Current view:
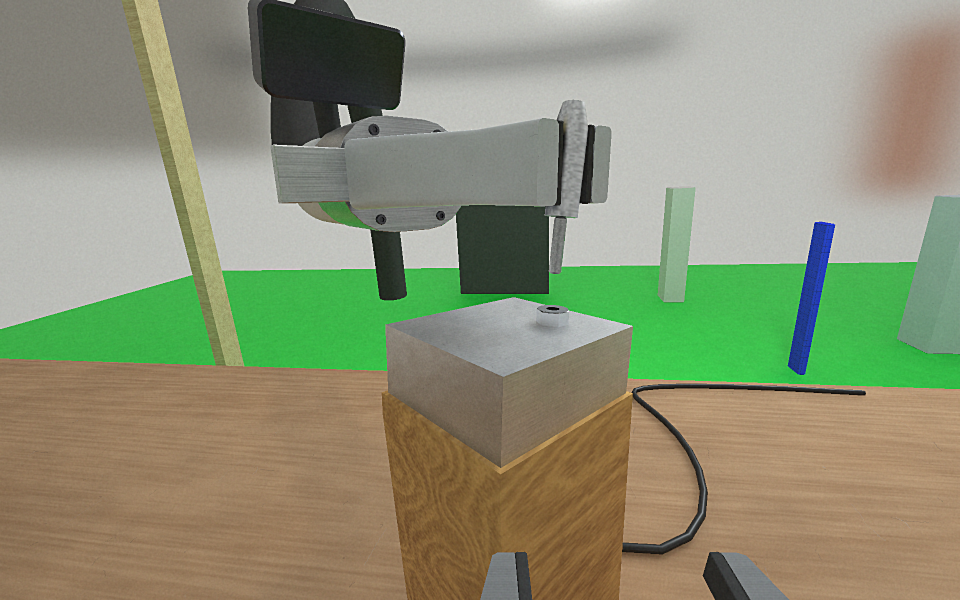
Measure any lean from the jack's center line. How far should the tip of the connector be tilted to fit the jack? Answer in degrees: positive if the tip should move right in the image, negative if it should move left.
+3.1°
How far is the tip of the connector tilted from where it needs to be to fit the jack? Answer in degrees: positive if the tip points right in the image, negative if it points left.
-3.1°
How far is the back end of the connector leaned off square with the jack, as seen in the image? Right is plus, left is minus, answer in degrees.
3.1°
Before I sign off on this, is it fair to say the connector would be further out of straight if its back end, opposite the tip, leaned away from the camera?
Yes
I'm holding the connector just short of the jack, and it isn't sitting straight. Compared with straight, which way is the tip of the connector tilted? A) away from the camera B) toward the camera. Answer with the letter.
B
